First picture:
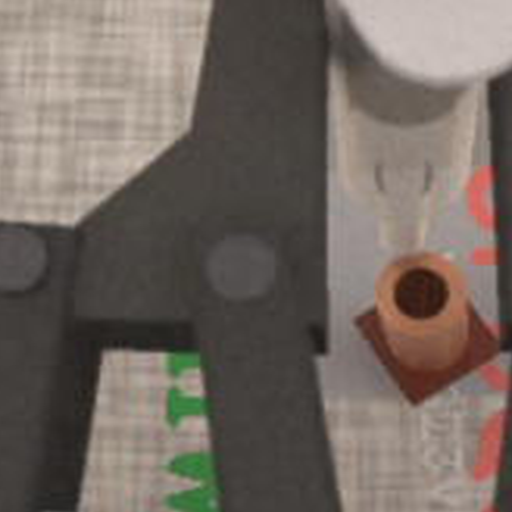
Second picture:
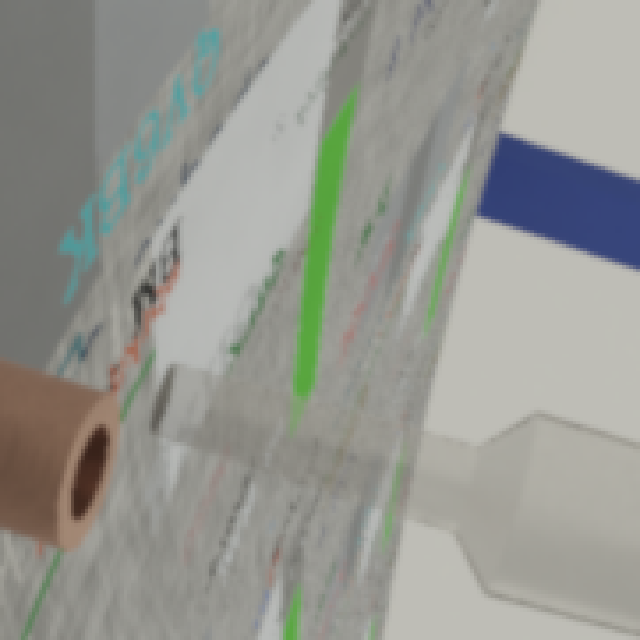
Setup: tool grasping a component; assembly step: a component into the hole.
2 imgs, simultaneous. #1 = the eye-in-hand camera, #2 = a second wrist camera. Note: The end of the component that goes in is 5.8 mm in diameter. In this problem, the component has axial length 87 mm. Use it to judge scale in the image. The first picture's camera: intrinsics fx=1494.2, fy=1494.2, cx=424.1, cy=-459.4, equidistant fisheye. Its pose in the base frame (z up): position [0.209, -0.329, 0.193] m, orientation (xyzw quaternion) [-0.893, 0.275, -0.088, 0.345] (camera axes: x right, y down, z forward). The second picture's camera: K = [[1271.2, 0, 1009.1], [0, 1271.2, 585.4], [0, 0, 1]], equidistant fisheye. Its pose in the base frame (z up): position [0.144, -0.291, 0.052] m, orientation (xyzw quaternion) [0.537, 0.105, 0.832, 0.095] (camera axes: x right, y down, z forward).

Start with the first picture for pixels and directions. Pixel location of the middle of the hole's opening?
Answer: x=420, y=293
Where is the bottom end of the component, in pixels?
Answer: x=402, y=239
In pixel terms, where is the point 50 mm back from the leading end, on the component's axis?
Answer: x=406, y=52
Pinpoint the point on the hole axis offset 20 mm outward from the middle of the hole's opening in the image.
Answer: x=413, y=249
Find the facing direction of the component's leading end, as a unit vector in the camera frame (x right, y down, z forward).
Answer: [-0.02, 0.70, 0.71]
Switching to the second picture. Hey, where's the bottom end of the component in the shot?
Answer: x=162, y=398
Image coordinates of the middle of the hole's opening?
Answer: x=89, y=472
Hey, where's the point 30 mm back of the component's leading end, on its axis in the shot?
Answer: x=595, y=527
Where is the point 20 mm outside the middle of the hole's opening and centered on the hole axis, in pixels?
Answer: x=379, y=564
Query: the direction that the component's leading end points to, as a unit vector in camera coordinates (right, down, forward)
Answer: [-0.85, -0.26, -0.47]
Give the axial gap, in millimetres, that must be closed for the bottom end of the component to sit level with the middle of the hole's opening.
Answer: 3.0 mm
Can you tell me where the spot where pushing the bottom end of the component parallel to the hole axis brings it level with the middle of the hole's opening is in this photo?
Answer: x=122, y=385
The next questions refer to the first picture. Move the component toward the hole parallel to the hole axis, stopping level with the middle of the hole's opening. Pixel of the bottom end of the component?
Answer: x=403, y=245
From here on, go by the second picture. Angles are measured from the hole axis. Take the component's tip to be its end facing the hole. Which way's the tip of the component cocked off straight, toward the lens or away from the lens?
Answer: Toward
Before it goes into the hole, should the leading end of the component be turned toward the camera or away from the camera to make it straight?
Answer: away
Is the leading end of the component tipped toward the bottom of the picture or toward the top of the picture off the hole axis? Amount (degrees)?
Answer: down, 1 degree
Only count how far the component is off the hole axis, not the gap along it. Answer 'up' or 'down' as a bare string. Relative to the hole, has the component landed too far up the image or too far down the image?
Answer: up
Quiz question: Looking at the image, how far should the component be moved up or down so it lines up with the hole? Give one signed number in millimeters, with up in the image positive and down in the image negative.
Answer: -5.7 mm
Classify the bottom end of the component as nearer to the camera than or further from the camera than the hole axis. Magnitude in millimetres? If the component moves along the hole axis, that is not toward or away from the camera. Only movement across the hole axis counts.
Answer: further, 1.4 mm
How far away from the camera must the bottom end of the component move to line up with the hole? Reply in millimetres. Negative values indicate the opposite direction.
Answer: -1.4
